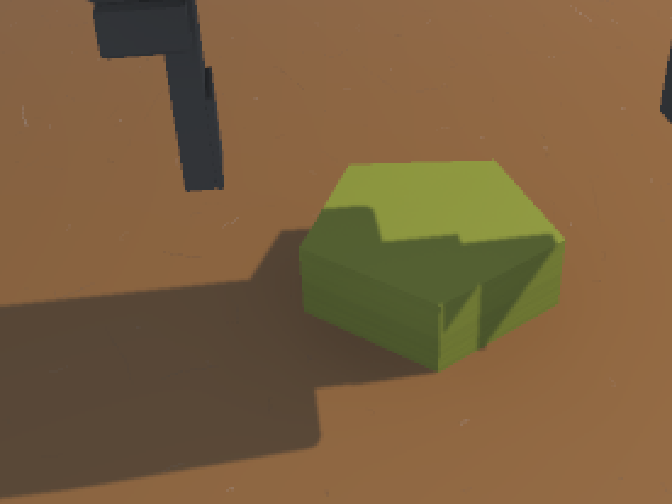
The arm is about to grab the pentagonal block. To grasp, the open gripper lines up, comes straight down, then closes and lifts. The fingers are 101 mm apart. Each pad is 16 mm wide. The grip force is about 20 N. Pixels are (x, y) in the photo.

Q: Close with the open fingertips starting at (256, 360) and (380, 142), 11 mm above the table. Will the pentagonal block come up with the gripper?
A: Yes
